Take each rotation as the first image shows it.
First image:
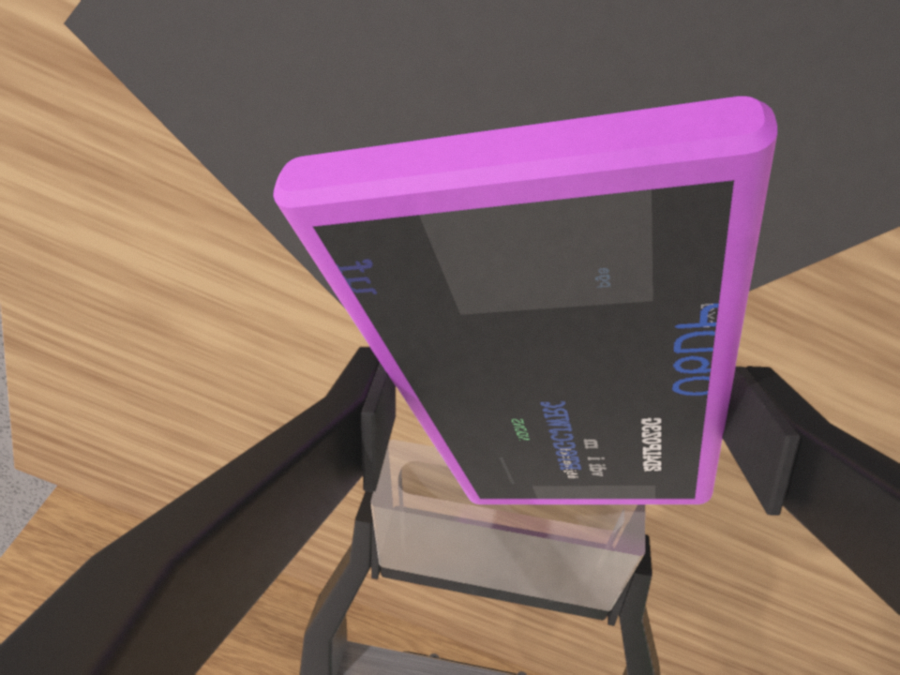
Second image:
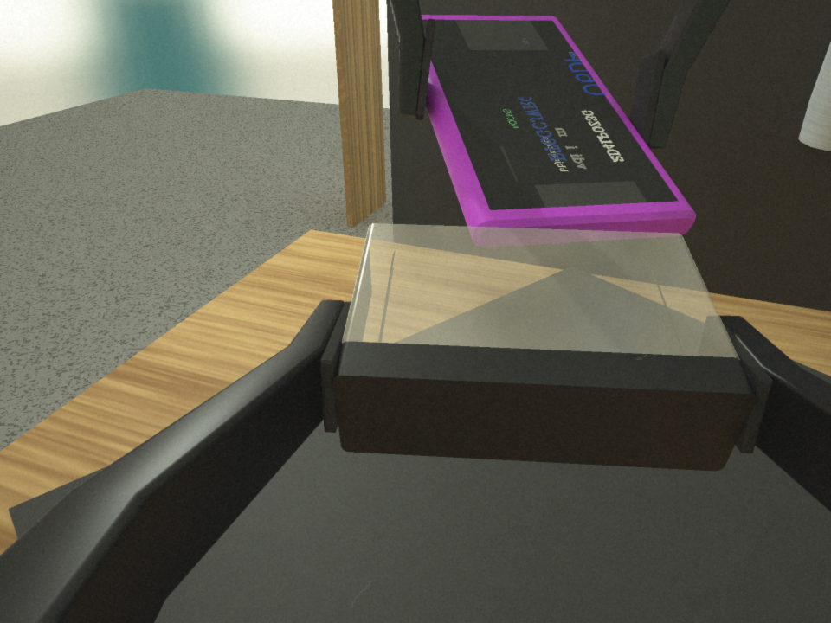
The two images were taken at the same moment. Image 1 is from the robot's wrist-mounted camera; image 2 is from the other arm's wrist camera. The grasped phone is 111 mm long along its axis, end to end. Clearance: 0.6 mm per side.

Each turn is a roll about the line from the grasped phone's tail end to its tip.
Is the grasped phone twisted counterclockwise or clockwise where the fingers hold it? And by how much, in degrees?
1.1° clockwise
